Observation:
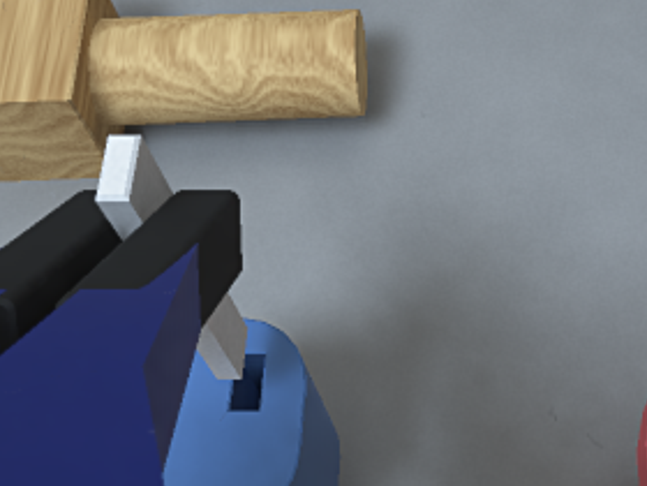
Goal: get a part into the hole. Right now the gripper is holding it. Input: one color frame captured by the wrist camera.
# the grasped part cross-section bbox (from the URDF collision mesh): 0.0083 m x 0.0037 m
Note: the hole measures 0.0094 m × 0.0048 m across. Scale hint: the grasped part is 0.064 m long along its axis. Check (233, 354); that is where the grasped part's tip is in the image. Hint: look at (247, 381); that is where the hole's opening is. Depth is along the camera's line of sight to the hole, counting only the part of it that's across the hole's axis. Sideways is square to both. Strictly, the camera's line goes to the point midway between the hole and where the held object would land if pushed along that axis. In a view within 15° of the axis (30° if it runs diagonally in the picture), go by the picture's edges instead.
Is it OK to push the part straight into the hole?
Yes. It's lined up and straight, so push it straight in.

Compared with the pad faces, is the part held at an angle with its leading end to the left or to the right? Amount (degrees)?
0 degrees

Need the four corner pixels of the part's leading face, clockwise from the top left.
(227, 332), (245, 332), (239, 377), (222, 377)

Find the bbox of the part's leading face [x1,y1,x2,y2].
[222, 332, 245, 377]

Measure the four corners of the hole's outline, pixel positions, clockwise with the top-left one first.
(236, 353), (265, 353), (258, 409), (229, 409)

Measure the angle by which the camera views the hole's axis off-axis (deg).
21 degrees

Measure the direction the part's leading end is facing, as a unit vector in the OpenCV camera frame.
[0.00, 0.52, 0.85]

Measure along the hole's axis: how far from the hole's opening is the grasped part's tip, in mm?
13.4 mm

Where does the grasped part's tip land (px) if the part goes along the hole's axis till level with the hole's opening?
(250, 381)

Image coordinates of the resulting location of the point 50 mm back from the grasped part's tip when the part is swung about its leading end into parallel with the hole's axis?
(150, 218)
